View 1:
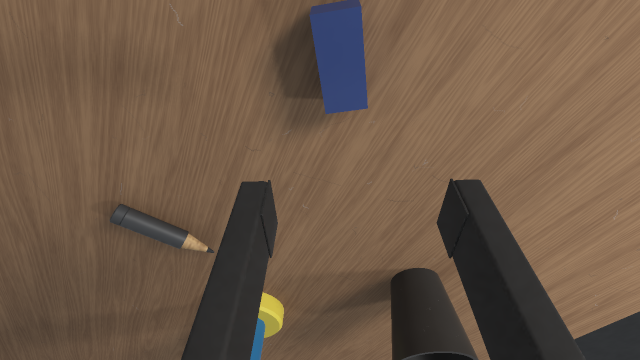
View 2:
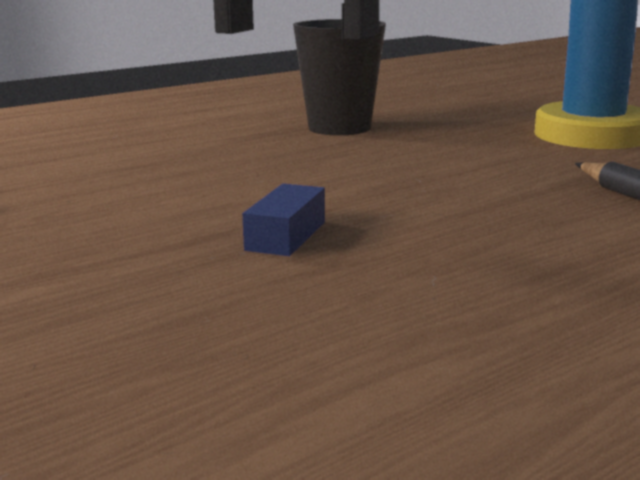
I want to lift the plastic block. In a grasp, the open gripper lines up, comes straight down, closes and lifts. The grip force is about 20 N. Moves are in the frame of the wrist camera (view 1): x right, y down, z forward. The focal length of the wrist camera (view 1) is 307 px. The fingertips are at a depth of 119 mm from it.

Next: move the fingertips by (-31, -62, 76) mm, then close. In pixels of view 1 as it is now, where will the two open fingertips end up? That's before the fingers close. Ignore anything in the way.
(244, 97) and (346, 95)

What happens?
A finger hits the plastic block on the way in.
